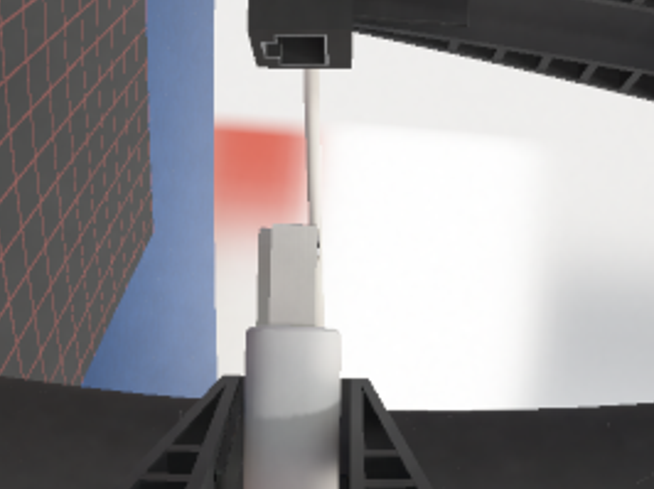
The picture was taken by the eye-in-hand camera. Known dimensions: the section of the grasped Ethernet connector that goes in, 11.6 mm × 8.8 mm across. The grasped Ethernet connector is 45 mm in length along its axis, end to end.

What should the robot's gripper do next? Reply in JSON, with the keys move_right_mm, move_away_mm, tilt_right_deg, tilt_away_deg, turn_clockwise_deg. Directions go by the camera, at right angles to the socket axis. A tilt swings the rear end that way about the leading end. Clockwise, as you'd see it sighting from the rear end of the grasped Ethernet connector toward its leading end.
{"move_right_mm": 0.0, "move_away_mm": 0.0, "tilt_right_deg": 0, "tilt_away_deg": 0, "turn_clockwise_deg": 0}
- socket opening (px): [301, 49]
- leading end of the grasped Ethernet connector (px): [296, 231]
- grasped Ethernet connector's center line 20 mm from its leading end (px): [294, 363]
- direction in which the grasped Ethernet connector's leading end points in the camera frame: [0.01, -0.97, 0.25]
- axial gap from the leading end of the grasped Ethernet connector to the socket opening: 29.3 mm
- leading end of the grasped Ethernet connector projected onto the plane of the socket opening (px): [301, 49]
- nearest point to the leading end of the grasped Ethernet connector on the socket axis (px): [296, 231]
